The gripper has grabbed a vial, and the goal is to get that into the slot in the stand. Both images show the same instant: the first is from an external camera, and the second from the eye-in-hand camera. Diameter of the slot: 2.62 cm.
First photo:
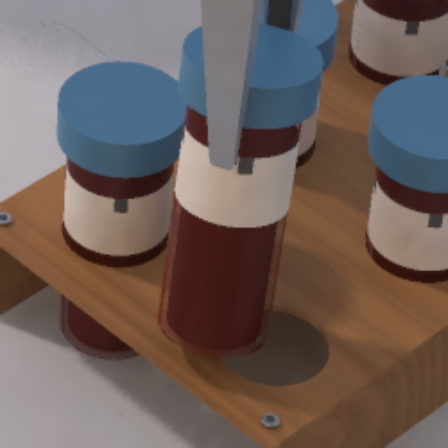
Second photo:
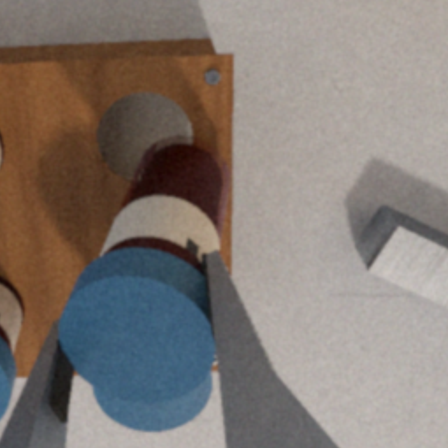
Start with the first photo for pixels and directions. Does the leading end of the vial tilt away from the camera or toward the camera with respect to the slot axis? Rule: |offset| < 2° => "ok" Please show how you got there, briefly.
Leading end at x=212, y=328
50 mm back along its center line: x=240, y=140
If it were straight, that would be at x=226, y=162
The difference has a component of 26.8 px away from the camera
At about 2.96 px/mm, that's 26.8 / 2.96 = 9.1 mm
Its back end leans asin(9.1 / 50) = 10° that way, so its leading end points toward the camera
Final answer: toward

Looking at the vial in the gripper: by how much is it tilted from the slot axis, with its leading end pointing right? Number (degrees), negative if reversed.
-3

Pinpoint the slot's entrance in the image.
x=272, y=344

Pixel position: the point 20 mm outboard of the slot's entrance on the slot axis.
x=279, y=280

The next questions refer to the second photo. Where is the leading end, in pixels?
x=183, y=177

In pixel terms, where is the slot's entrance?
x=144, y=139

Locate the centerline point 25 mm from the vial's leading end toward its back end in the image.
x=170, y=222

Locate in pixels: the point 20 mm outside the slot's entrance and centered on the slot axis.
x=144, y=165

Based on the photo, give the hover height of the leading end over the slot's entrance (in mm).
4.4

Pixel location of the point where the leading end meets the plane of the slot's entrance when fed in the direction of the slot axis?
x=182, y=171

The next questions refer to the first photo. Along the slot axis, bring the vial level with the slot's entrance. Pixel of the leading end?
x=211, y=342
